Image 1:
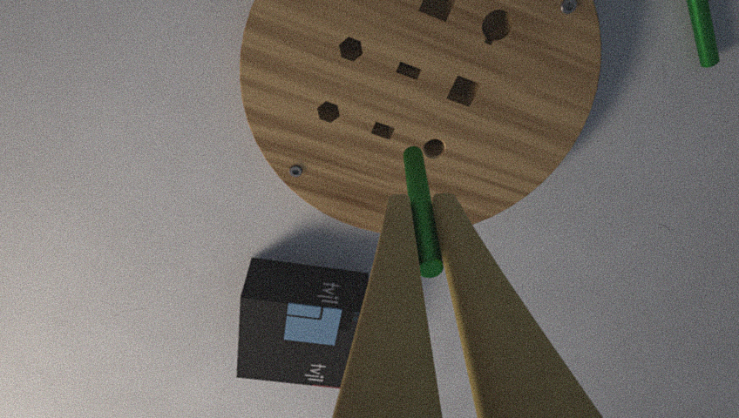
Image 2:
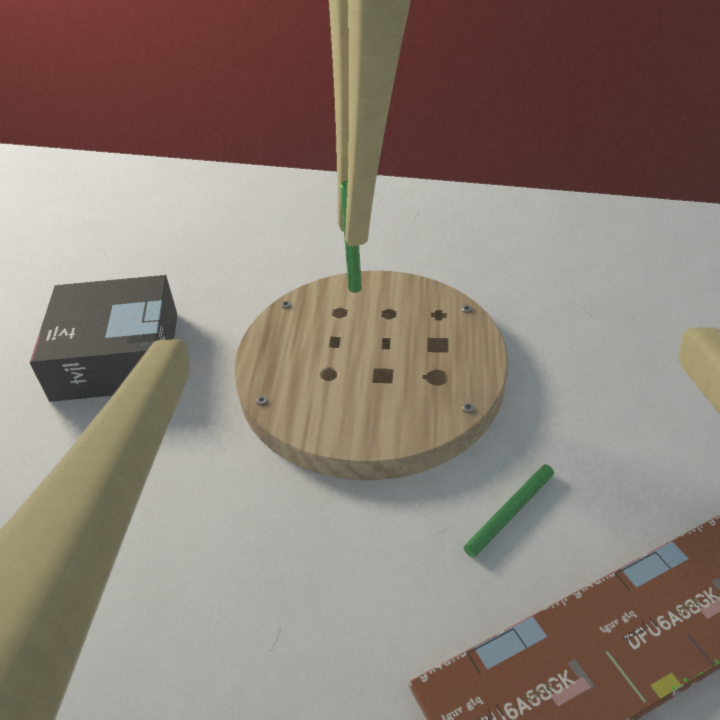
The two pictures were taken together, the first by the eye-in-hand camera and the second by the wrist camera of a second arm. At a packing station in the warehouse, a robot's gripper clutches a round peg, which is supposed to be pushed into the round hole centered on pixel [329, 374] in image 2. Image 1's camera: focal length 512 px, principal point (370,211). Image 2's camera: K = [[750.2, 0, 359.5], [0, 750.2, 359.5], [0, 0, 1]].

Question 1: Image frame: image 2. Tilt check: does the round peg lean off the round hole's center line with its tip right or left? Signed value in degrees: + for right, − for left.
0.1

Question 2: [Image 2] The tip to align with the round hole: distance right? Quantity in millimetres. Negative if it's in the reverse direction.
-14.5

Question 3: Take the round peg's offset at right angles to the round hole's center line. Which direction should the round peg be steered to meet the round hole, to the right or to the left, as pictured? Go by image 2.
It should be steered to the left.

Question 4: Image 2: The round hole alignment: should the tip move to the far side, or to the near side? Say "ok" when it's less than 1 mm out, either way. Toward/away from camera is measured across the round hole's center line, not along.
near side

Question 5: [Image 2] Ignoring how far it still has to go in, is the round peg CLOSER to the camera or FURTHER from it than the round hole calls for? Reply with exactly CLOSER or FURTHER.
FURTHER

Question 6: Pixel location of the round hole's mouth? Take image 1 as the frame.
(434,148)

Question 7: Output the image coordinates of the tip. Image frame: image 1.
(412,154)

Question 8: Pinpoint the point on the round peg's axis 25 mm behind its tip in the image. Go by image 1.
(419,201)

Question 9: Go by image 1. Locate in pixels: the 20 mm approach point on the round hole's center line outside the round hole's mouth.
(440,176)

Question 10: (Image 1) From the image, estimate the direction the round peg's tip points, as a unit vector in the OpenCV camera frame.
[-0.01, -0.58, 0.82]

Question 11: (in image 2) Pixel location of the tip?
(355,289)

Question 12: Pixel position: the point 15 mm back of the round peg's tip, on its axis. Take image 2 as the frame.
(353,260)

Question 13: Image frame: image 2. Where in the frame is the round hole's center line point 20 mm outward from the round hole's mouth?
(325,341)

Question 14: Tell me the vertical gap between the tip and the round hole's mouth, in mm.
35.3

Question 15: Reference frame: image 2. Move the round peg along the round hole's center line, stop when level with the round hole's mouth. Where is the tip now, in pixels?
(359,348)

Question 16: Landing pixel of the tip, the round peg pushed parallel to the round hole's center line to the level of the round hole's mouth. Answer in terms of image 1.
(405,105)
